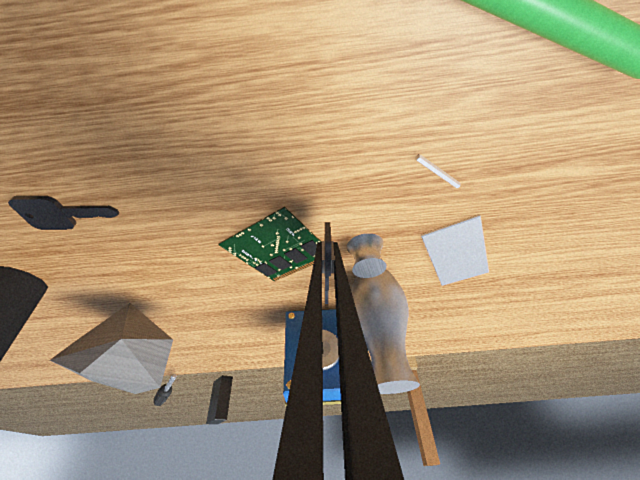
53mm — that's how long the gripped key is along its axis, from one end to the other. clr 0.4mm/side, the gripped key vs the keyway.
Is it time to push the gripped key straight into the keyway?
No. Tilt the gripped key's rear end 15.3 degrees toward the viewer, pivoting on its tip. Twist it 2.8 degrees anticlockwise, as seen from its rear end. Shift the gripped key 3 mm to the left and 1 mm toward the viewer. Then slide it straight in.
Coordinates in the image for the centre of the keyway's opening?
(321, 348)
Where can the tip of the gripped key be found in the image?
(326, 302)
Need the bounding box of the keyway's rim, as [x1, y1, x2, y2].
[319, 342, 323, 354]
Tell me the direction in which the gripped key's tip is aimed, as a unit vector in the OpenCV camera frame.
[0.00, 0.83, 0.56]
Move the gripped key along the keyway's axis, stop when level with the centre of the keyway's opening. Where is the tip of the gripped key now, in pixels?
(324, 346)
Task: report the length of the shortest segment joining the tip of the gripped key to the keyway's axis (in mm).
3
